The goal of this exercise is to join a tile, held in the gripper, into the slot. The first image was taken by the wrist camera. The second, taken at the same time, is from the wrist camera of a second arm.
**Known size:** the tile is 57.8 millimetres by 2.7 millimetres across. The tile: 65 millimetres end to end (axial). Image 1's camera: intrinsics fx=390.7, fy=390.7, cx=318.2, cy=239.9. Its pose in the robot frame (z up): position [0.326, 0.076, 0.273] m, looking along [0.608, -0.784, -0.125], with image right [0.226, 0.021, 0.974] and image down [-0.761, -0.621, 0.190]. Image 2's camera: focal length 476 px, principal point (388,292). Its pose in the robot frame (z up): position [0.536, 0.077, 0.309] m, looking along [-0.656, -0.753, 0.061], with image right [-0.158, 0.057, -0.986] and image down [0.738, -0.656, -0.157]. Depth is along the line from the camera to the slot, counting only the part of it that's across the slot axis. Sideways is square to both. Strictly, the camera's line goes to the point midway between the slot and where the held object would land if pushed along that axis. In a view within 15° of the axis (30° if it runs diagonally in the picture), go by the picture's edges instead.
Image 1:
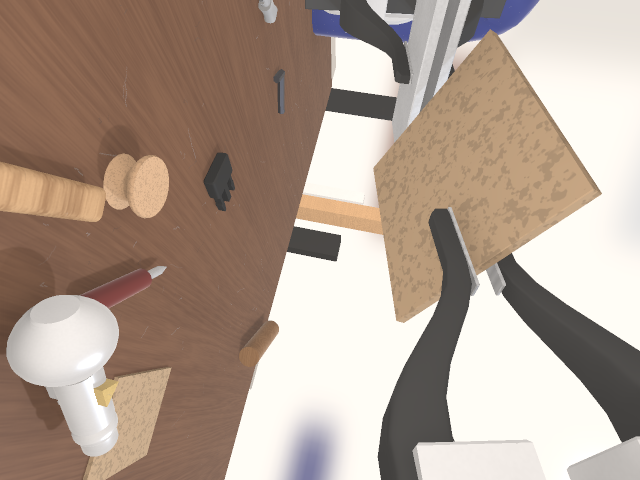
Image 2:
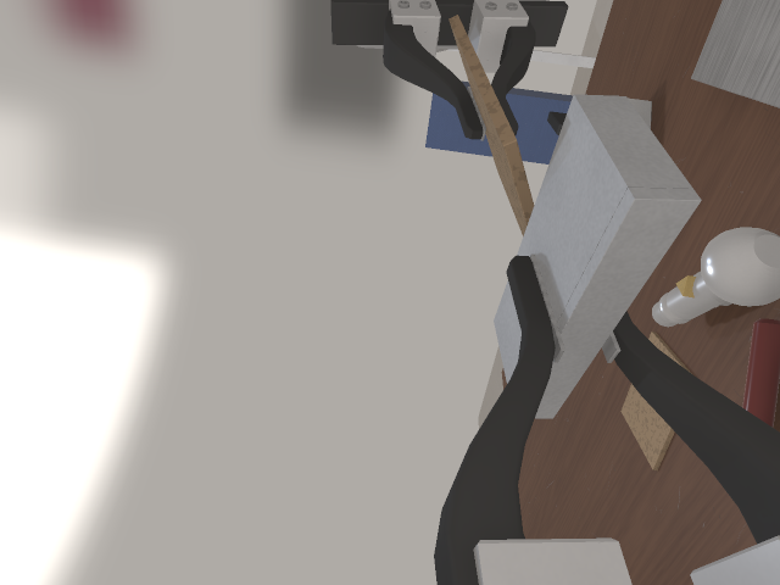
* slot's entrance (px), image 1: (429,92)
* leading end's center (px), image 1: (425,110)
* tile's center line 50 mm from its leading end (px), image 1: (462,223)
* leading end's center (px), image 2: (537,239)
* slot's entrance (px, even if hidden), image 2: (544,232)
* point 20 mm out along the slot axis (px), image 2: (525,179)
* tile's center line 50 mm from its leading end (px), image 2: (490,127)
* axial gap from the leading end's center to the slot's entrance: 3 mm
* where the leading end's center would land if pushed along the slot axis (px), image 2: (540,248)
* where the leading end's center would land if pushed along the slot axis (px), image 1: (424,105)

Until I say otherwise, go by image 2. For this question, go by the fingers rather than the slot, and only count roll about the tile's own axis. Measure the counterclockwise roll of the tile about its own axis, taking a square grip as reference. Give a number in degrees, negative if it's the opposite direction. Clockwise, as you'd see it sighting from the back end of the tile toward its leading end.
-27

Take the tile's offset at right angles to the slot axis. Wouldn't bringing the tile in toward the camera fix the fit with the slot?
Yes

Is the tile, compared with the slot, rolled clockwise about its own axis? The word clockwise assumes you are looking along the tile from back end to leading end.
yes

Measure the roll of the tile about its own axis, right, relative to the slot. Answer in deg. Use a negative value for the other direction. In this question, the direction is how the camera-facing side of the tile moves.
-27

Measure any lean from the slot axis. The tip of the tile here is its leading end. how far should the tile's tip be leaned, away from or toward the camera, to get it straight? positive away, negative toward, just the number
-2°

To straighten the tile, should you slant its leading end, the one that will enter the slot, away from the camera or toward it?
toward

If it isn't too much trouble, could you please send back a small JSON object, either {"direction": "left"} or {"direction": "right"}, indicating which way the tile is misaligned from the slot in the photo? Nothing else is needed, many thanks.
{"direction": "left"}

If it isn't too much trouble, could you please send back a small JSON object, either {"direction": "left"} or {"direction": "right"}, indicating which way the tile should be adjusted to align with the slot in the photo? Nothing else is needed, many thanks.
{"direction": "right"}

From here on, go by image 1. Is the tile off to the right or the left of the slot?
It's off to the left.
